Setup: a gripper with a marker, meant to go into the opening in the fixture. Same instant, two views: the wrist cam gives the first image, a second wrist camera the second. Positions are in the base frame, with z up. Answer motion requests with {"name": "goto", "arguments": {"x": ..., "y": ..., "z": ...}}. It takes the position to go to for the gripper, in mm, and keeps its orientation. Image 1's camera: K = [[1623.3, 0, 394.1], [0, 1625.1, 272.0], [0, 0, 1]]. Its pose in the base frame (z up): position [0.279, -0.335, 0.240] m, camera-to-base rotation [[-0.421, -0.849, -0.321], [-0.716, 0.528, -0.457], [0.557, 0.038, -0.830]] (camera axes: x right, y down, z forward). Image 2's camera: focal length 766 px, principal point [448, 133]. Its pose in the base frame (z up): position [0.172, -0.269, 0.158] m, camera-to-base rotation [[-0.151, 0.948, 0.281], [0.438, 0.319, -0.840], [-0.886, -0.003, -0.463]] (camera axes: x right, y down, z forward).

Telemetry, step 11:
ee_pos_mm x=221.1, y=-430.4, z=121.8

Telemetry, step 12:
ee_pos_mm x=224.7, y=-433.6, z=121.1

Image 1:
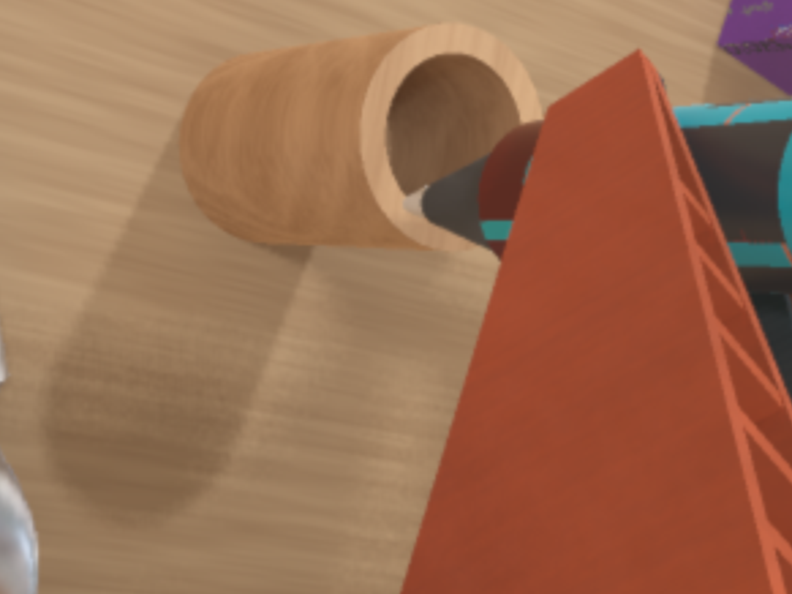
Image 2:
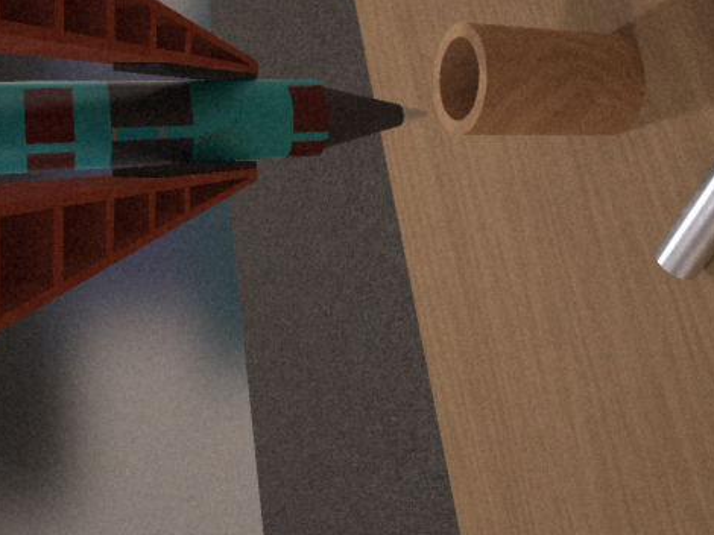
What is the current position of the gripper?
x=224.7, y=-433.6, z=121.1
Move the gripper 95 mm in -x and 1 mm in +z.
{"name": "goto", "arguments": {"x": 129.7, "y": -433.6, "z": 122.1}}
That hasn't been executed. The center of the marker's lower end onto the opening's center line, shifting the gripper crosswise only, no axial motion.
{"name": "goto", "arguments": {"x": 221.3, "y": -457.5, "z": 121.1}}
